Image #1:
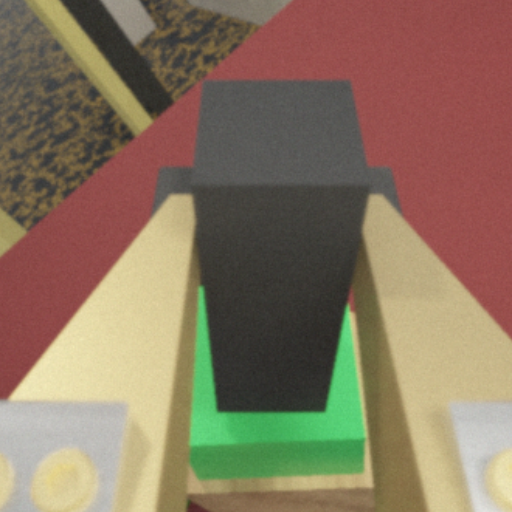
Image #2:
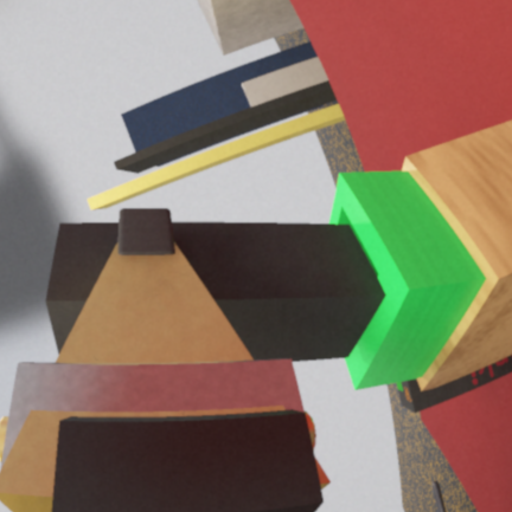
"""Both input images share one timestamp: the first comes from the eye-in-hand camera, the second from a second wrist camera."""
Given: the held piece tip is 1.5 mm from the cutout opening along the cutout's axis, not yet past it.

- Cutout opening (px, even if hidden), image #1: (271, 342)
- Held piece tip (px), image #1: (270, 362)
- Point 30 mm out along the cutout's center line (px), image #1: (258, 269)
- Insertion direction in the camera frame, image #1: [0.11, 0.71, 0.70]
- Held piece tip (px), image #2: (350, 291)
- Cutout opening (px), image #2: (348, 273)
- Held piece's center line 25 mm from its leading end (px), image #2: (259, 293)
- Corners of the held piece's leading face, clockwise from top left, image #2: (349, 224), (386, 295), (348, 357), (323, 288)
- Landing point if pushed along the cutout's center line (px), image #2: (355, 290)
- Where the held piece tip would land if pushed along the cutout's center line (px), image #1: (270, 365)

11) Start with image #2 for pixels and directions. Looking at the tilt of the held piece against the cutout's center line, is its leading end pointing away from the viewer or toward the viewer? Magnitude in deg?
Away, 5°

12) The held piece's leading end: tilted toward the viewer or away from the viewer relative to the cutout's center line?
Away

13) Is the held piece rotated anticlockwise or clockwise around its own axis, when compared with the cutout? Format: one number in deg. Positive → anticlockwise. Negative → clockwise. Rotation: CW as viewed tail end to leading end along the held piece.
0

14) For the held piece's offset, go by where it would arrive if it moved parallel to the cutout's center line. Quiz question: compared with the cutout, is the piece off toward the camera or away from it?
Toward it

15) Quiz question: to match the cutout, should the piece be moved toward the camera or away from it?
Away from it

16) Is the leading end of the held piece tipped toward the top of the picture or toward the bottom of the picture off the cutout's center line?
Down

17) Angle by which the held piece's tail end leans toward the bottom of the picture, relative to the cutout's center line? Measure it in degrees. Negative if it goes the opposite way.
-4
